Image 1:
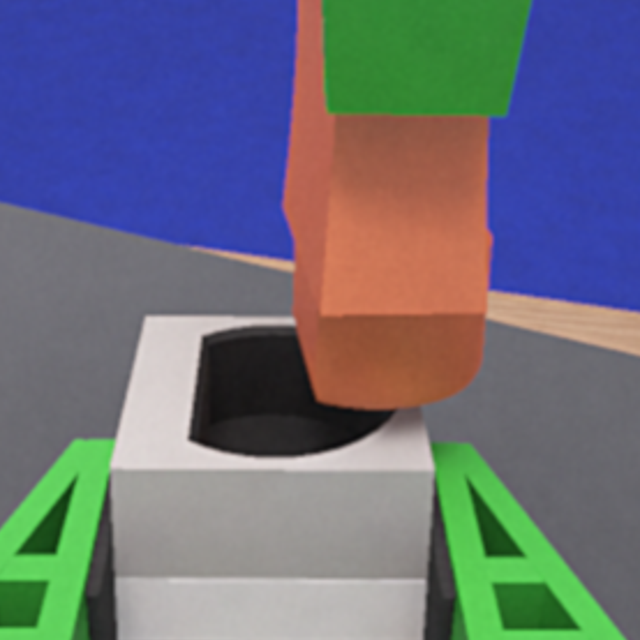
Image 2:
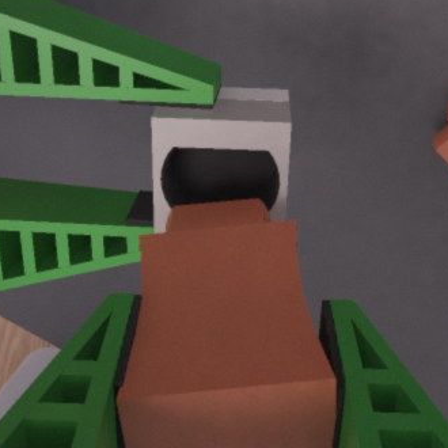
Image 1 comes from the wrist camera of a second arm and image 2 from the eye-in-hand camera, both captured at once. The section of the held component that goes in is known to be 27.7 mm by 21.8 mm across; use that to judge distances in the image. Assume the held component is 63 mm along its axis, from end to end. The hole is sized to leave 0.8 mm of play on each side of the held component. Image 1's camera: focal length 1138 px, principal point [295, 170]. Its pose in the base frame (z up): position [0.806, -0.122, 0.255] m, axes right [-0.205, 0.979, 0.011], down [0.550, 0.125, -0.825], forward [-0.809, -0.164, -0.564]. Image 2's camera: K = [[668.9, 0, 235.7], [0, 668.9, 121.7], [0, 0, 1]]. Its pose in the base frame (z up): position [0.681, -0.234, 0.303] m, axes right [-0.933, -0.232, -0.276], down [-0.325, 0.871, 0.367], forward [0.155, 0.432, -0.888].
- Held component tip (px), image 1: [366, 359]
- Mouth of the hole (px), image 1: [273, 384]
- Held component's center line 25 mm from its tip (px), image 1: [377, 160]
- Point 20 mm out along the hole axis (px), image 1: [275, 235]
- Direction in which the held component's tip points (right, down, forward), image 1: [-0.03, 0.97, 0.26]
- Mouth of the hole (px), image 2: [220, 182]
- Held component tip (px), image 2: [218, 226]
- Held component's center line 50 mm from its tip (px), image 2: [227, 368]
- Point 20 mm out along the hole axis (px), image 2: [215, 222]
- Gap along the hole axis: 3.7 mm
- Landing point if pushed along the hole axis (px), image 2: [219, 219]
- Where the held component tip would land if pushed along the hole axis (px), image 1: [365, 385]
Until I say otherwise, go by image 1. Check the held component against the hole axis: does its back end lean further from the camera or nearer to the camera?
Further
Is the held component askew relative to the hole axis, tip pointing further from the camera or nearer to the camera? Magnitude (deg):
Nearer, 5°
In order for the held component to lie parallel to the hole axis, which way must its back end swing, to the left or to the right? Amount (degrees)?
Left, 1°
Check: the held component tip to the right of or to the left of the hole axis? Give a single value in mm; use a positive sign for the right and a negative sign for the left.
11.3
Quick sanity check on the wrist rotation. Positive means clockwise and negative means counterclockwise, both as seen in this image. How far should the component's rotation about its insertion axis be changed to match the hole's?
6°
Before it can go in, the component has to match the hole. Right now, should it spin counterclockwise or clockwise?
clockwise
